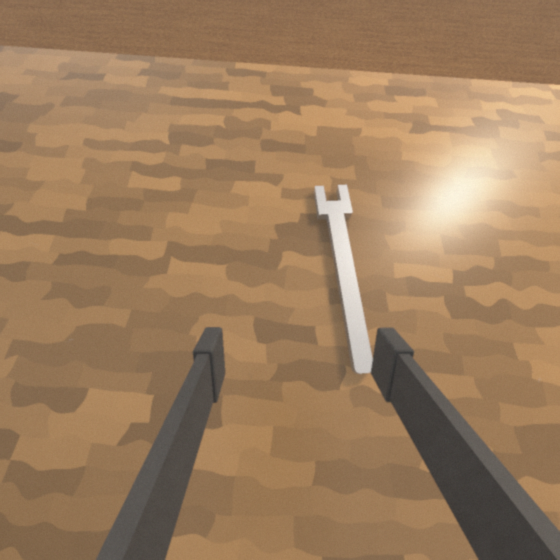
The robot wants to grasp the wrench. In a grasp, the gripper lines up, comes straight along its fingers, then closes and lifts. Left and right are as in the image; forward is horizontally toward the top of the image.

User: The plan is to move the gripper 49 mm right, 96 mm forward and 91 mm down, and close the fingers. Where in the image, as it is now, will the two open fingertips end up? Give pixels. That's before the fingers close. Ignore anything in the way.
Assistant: (306, 250) and (375, 250)

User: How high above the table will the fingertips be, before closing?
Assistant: 13 mm

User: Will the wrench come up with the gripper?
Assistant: Yes.

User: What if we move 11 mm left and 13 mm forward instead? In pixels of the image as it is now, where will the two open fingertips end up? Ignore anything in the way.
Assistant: (201, 321) and (344, 321)

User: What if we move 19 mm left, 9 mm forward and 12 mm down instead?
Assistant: (190, 334) and (321, 334)

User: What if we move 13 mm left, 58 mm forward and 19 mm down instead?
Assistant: (215, 249) and (324, 249)

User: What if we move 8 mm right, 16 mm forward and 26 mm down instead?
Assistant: (250, 324) and (365, 324)
